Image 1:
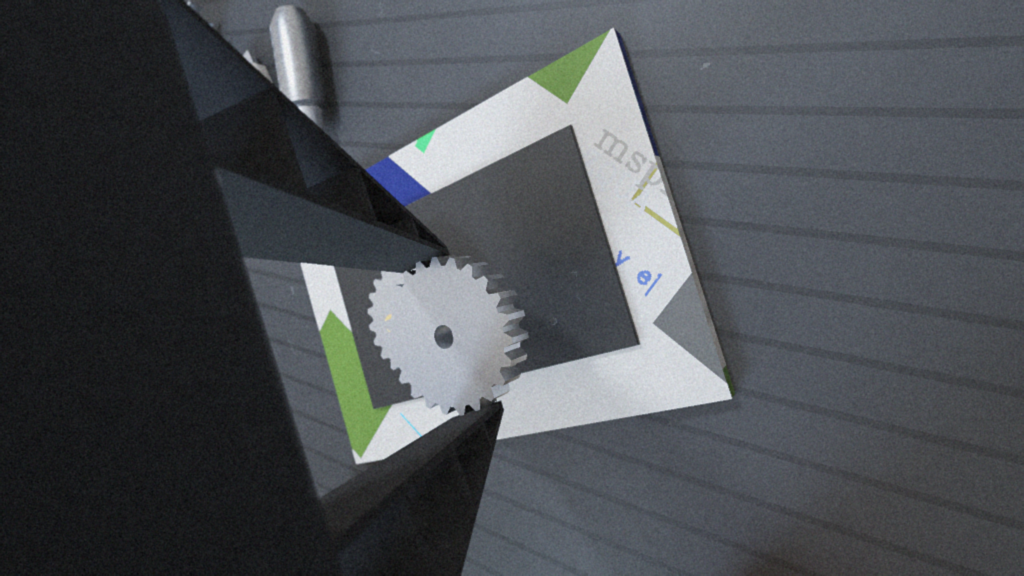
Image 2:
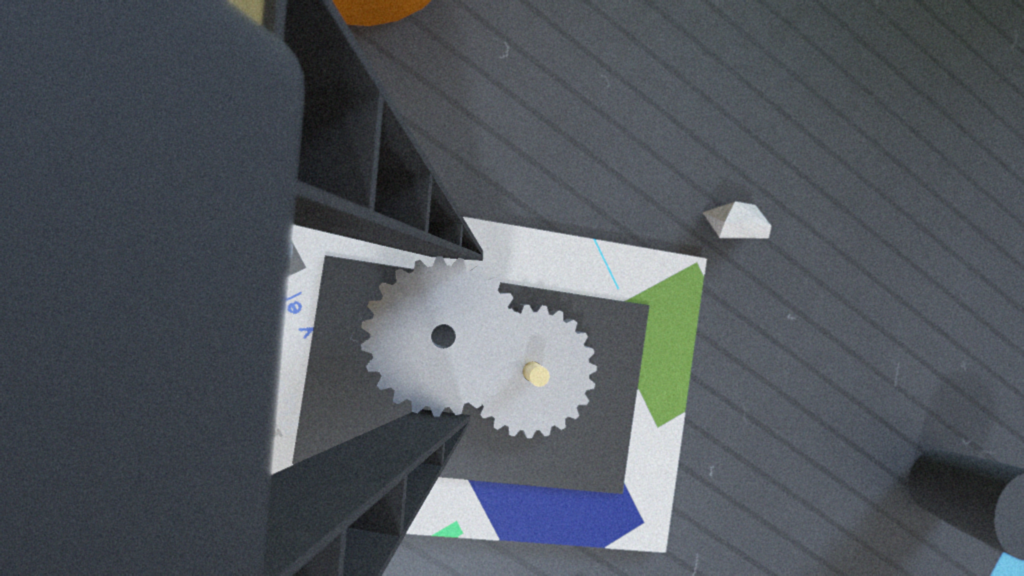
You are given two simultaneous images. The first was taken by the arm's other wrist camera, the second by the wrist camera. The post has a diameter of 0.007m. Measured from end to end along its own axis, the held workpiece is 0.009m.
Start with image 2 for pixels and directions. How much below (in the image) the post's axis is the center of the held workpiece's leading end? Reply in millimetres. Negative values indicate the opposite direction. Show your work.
Leading end at [442, 334], post at [539, 376]
Gap along the axis ≈ 8.1 mm
Pushed straight on, it lands at [441, 332]
Its miss has a component of 46.5 px up in the image
Scale that way ≈ 2.88 px/mm
Offset = 46.5 / 2.88 = 16.1 mm
Final answer: -16.1
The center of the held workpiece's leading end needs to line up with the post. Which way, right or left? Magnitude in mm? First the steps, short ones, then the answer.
Leading end at [442, 334], post at [539, 376]
Gap along the axis ≈ 8.1 mm
Pushed straight on, it lands at [441, 332]
Its miss has a component of 98.6 px left
Scale that way ≈ 2.86 px/mm
Offset = 98.6 / 2.86 = 34.5 mm
Final answer: right, 34.5 mm
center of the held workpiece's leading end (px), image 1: [461, 332]
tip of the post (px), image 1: [391, 323]
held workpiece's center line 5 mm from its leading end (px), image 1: [452, 334]
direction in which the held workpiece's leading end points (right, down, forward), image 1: [0.51, -0.10, 0.85]
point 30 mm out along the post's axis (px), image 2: [561, 392]
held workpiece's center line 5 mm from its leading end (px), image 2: [442, 335]
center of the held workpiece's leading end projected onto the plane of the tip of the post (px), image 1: [475, 328]
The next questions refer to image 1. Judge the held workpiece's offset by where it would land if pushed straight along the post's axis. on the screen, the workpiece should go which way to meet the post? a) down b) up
b
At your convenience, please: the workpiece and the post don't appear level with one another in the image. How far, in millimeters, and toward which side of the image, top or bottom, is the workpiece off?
Toward the bottom, 8.5 mm
